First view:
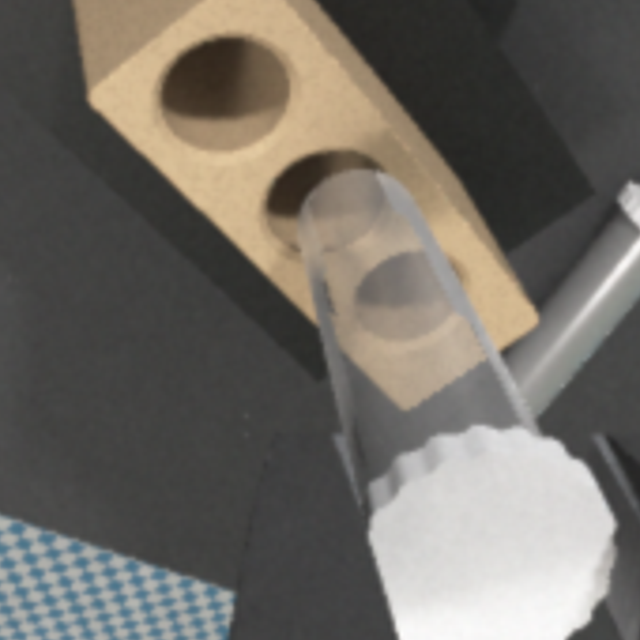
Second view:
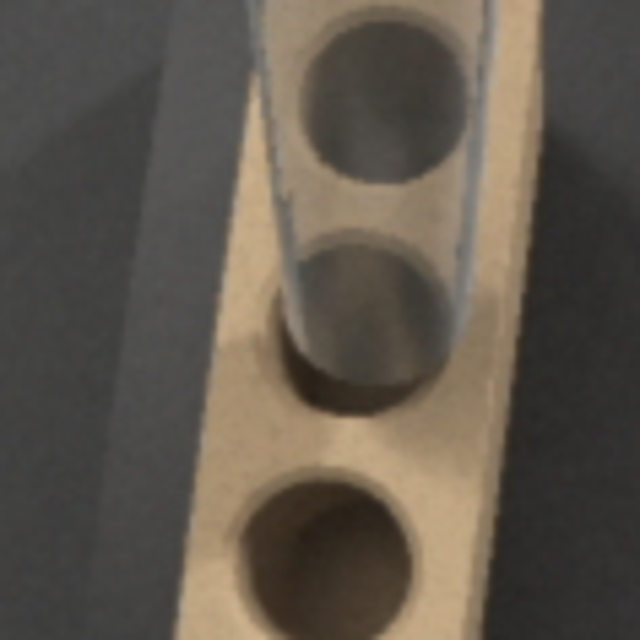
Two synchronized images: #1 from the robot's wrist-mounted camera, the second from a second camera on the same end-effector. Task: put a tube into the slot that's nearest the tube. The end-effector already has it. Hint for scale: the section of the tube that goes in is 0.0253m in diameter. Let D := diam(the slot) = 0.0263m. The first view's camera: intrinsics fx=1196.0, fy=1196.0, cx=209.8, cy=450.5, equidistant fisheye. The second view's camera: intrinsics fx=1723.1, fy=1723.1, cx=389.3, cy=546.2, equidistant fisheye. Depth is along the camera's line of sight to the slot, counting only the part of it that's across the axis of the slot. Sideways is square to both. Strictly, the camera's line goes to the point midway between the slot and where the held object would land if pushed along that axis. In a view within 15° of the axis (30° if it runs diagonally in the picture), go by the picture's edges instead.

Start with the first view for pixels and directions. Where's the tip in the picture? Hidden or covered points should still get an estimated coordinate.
(358, 227)
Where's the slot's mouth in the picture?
(327, 208)
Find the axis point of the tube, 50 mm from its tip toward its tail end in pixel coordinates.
(396, 325)
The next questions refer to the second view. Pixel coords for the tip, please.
(377, 305)
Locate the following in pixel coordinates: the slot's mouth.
(351, 328)
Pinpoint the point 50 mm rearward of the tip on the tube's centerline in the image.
(374, 108)
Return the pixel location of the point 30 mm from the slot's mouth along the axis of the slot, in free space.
(325, 291)
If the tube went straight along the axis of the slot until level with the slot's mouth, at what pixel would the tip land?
(386, 322)
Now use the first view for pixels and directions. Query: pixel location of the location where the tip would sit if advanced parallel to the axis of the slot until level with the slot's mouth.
(341, 190)
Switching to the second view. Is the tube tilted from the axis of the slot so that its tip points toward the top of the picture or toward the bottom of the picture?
Down
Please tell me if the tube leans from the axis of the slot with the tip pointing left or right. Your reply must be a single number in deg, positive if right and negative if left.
-5
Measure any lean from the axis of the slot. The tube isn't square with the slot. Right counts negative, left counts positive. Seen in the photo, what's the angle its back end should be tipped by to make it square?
5°
